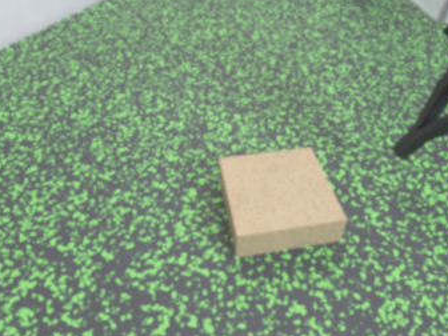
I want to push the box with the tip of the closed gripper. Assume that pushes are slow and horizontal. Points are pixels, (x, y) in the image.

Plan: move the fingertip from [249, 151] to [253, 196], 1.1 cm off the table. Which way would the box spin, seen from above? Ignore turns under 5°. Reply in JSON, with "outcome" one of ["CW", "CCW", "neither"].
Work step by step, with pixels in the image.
In the image, it goes mostly down.
The center of mass is at [277, 197].
The push's line passes left of the center of mass.
Pushing down, left of the center of mass, turns it counterclockwise.
Answer: {"outcome": "CCW"}
